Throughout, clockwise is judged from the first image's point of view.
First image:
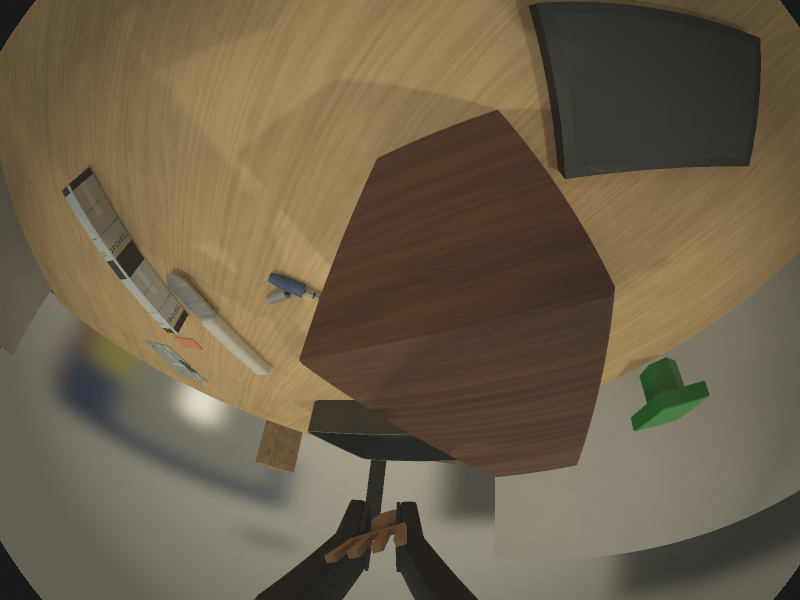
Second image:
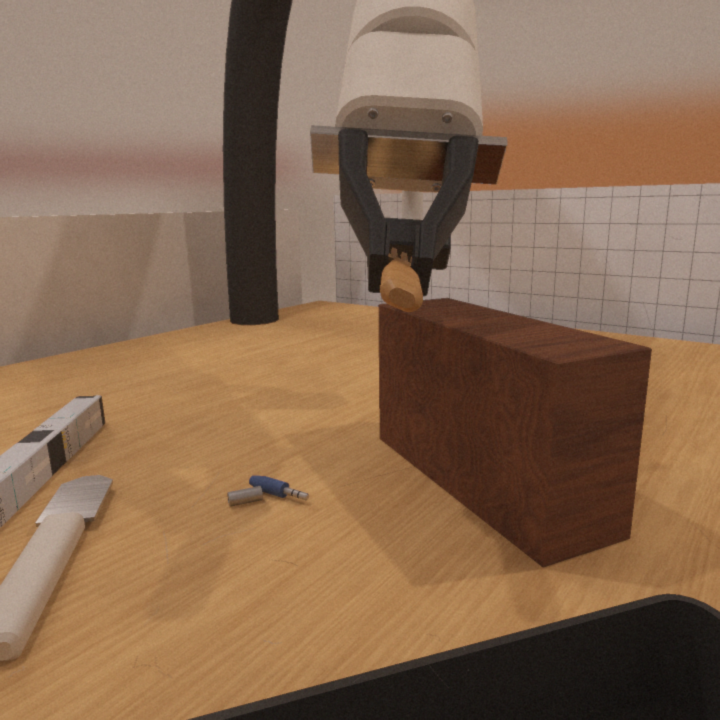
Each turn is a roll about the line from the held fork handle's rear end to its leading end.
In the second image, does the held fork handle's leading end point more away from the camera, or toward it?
Toward
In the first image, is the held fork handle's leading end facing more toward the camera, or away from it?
Away
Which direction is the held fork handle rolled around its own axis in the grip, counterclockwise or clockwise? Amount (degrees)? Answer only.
20 degrees counterclockwise
